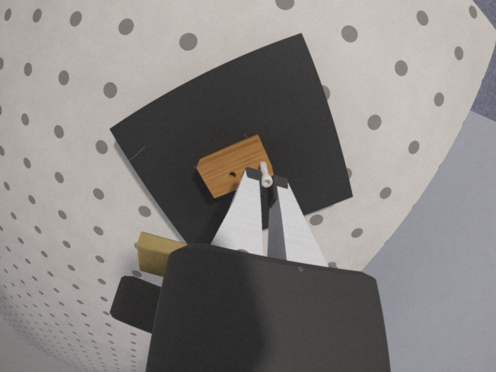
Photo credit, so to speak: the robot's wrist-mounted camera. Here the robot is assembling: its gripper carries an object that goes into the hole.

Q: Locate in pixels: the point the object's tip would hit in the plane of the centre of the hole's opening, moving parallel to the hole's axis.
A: (262, 164)
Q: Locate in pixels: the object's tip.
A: (262, 164)
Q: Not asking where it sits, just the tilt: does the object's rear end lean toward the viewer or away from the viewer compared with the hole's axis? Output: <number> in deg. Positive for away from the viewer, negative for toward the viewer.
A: 2
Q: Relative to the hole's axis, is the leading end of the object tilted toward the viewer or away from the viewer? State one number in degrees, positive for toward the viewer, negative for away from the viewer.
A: 2
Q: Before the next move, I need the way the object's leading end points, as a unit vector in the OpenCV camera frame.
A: [-0.04, -0.53, 0.85]
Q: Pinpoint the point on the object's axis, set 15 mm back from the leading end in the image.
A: (265, 176)
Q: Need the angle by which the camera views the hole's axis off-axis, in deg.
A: 27
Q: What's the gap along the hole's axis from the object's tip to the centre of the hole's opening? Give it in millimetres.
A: 0.3 mm
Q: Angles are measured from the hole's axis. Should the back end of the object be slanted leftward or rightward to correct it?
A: It should be slanted leftward.
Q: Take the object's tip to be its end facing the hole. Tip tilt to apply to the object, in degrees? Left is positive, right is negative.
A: -2°
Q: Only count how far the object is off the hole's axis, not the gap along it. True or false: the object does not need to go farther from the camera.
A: False
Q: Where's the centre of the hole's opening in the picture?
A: (232, 175)
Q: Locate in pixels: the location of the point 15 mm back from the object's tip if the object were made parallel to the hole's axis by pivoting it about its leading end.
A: (264, 175)
